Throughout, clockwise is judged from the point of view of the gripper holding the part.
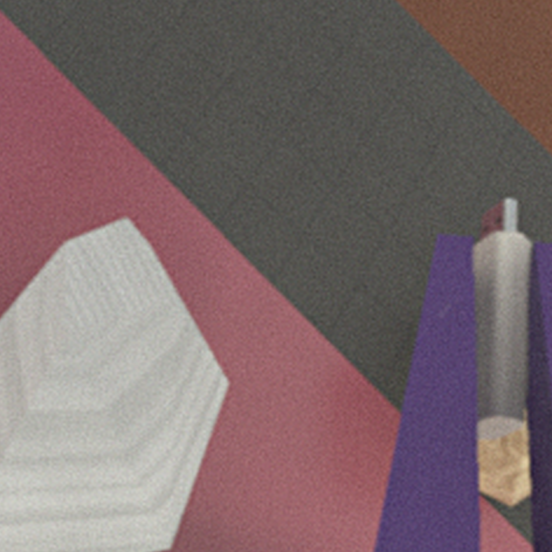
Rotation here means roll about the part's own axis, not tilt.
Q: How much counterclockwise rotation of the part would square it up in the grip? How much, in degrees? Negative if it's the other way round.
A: 26.4
